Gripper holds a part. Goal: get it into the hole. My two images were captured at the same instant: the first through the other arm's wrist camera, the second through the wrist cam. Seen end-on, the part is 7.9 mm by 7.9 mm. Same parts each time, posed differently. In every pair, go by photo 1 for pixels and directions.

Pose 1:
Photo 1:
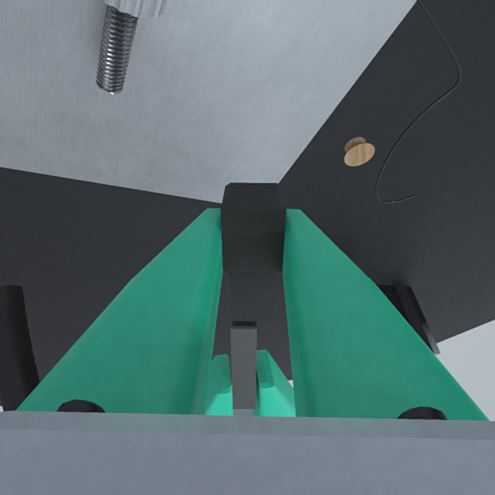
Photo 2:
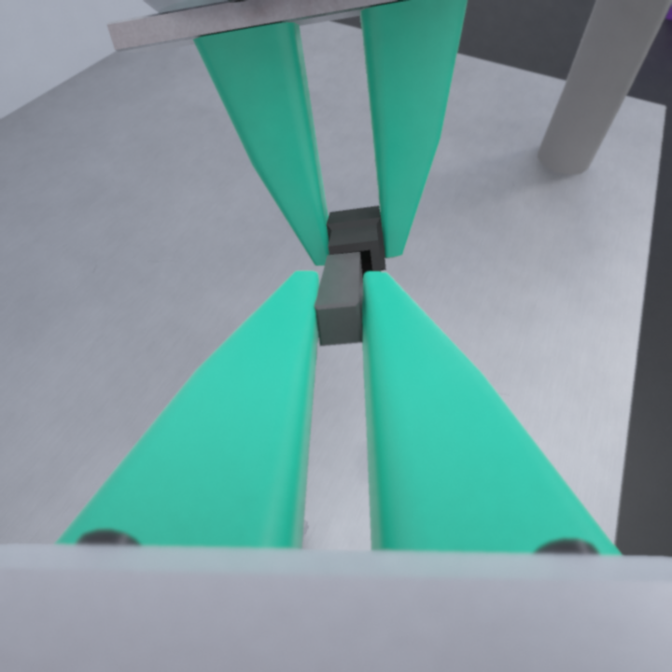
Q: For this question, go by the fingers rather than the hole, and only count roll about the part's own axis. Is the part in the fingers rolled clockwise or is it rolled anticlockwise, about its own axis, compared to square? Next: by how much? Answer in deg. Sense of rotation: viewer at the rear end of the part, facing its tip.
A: 7° anticlockwise
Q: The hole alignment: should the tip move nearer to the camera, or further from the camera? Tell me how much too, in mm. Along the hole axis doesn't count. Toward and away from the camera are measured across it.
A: 1 mm further
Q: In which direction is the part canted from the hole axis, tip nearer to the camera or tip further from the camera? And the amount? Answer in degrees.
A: 2° further
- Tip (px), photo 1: (243, 318)

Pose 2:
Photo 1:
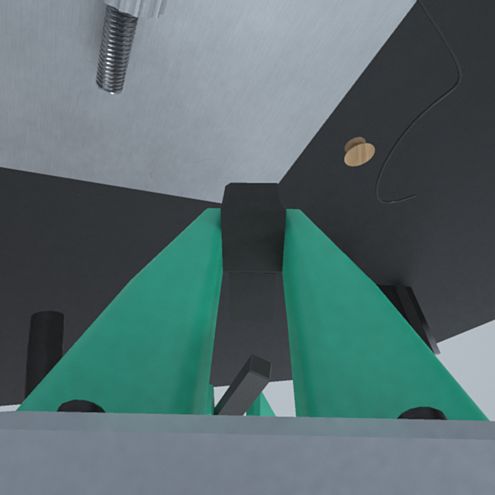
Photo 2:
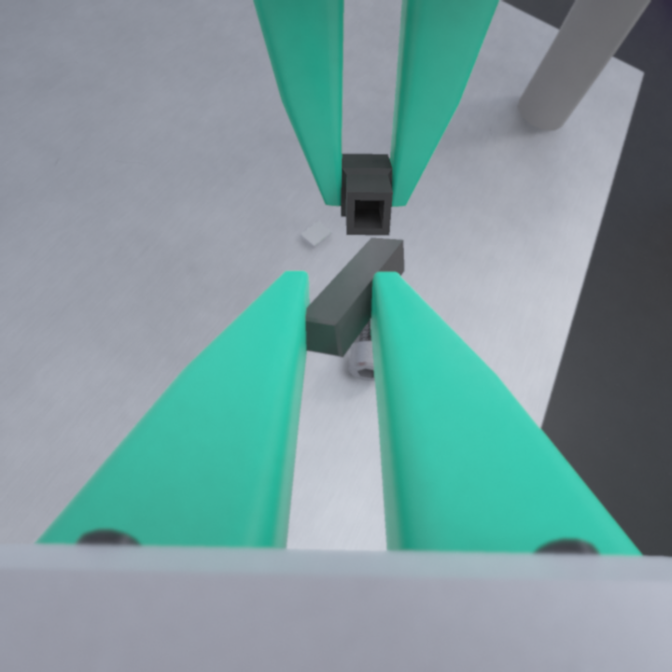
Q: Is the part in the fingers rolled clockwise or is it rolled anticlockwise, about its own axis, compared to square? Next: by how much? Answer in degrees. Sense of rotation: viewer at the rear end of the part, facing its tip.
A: 8° anticlockwise
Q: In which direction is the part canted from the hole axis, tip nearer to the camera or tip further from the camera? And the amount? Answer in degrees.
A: 2° nearer
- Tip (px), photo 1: (261, 366)

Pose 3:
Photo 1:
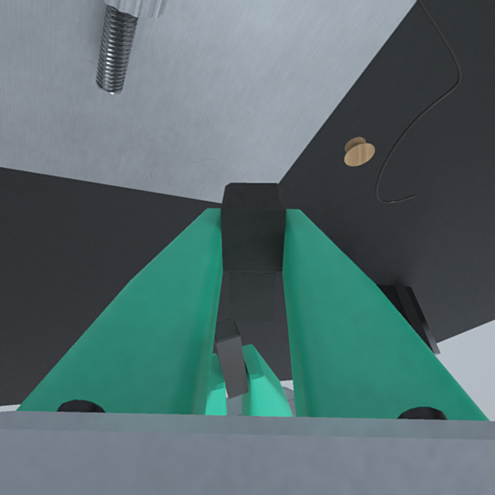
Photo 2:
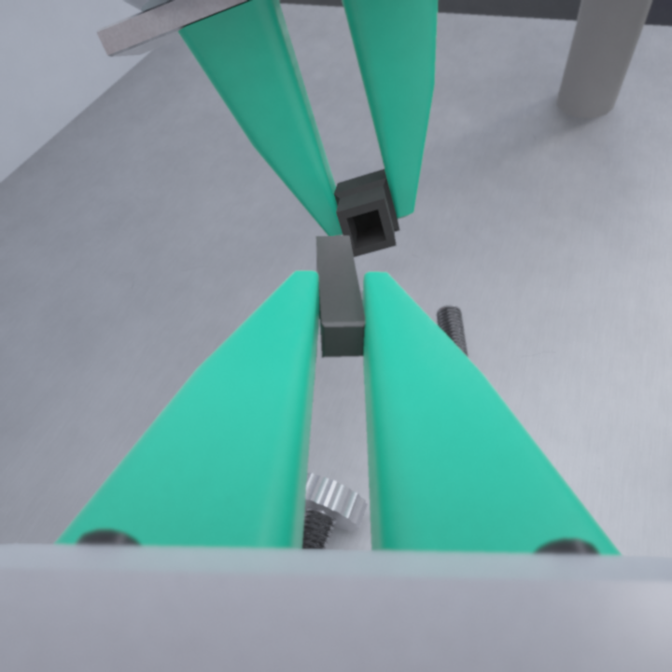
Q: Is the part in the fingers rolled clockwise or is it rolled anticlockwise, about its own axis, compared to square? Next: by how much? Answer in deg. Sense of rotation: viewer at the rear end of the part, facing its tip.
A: 0°
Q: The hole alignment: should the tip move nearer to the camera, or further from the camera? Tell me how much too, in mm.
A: 1 mm nearer
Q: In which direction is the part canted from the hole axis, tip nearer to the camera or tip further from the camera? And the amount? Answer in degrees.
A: 10° nearer
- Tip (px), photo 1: (225, 328)

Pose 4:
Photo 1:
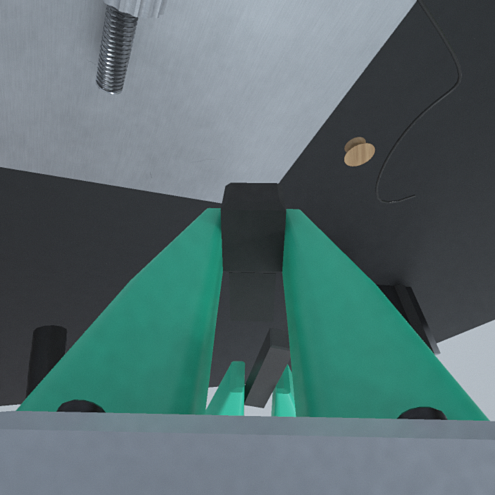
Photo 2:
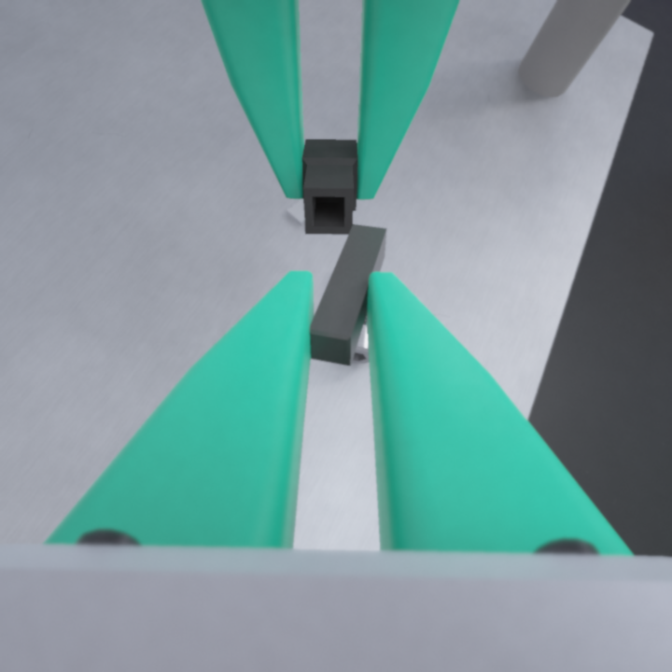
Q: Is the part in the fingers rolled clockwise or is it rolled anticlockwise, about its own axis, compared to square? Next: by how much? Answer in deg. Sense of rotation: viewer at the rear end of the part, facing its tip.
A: 1° anticlockwise
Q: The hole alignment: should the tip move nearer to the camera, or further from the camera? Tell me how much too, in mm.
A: 1 mm nearer
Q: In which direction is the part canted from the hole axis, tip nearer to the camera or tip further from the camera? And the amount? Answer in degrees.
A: 6° nearer
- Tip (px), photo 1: (282, 338)

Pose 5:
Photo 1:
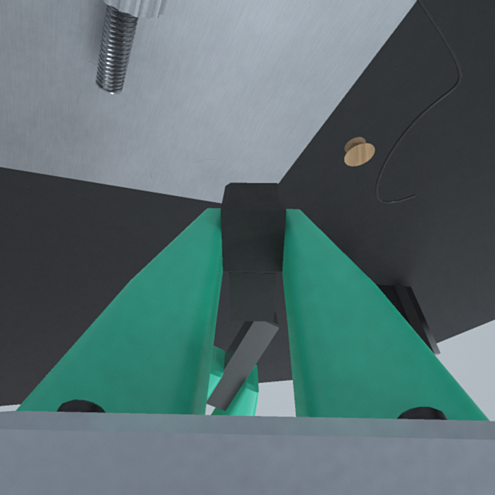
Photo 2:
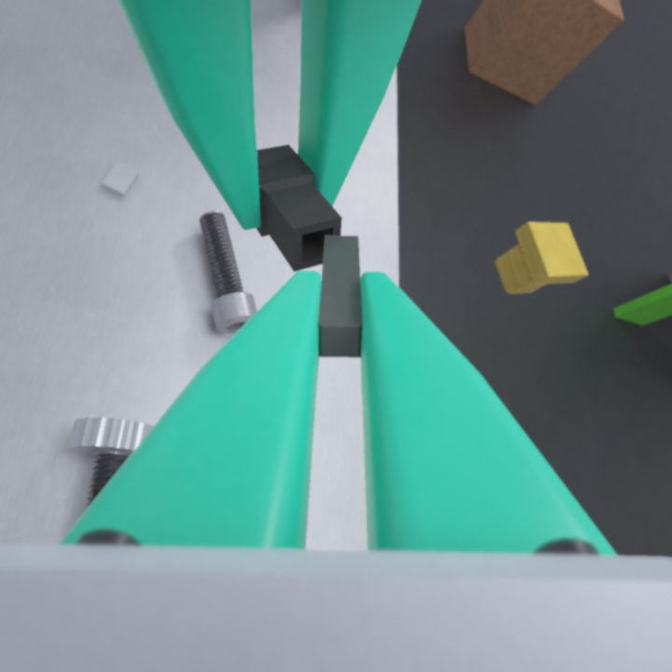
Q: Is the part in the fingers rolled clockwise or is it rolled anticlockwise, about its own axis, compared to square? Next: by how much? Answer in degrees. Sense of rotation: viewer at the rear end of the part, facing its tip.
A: 0°
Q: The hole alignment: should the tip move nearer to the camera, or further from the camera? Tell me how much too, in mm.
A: 1 mm nearer
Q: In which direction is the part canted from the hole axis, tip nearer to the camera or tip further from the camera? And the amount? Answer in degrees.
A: 13° further
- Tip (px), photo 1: (267, 314)

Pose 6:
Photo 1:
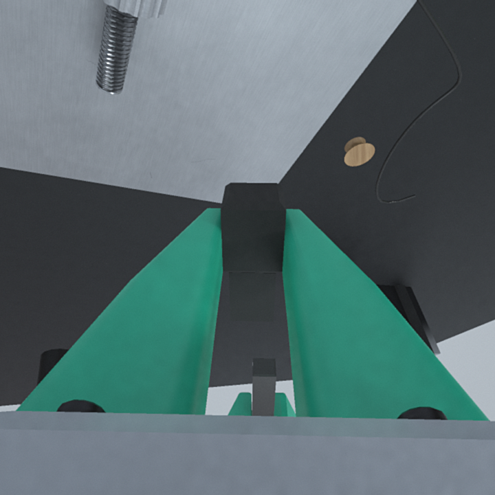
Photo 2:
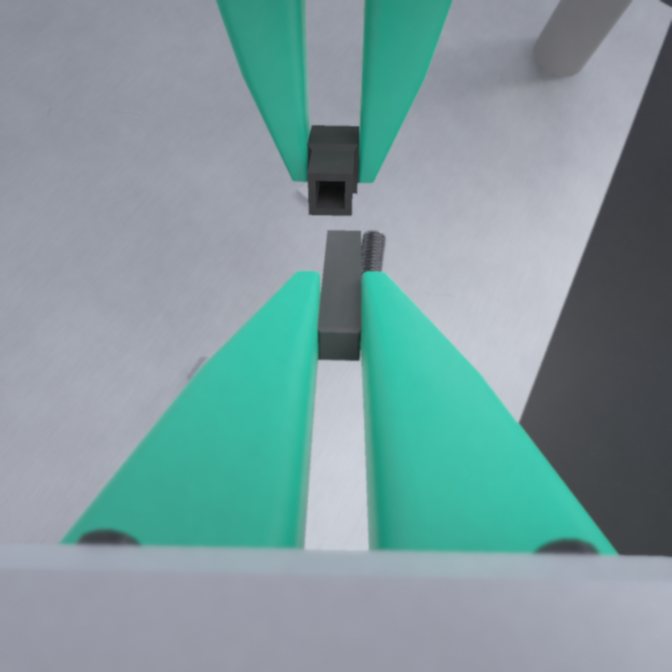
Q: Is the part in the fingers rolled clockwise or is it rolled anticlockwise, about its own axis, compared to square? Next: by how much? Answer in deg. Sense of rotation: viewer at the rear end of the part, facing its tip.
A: 0°
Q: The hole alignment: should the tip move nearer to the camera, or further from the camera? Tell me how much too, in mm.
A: 1 mm nearer
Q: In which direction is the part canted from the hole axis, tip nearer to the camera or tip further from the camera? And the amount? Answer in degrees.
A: 0°
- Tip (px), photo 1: (264, 366)
